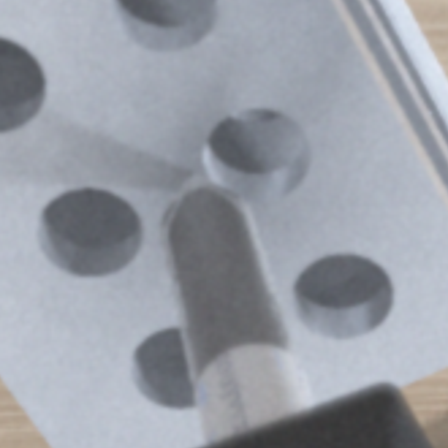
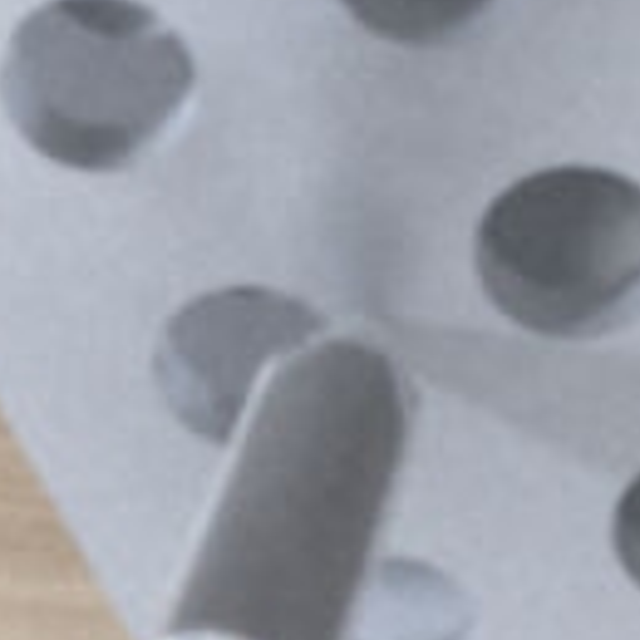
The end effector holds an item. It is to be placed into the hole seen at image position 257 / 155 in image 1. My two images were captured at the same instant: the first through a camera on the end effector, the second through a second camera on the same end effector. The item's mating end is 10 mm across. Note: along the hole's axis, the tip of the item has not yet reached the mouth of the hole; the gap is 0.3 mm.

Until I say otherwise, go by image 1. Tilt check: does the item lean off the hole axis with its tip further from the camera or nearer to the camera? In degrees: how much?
1° further

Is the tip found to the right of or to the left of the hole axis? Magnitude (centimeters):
0.7 cm left

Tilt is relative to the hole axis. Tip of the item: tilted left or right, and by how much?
Left by 9°

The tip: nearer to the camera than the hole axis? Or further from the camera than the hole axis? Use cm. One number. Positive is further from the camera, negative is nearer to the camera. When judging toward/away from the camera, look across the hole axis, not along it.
0.4
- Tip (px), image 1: (195, 185)
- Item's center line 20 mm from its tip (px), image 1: (222, 285)
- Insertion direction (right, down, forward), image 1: [-0.04, -0.41, 0.91]
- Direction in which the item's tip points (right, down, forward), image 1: [-0.20, -0.39, 0.90]
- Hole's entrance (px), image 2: (249, 369)
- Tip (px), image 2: (366, 332)
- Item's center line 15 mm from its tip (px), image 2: (315, 469)
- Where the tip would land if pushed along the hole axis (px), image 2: (367, 329)
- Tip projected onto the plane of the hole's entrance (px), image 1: (195, 183)
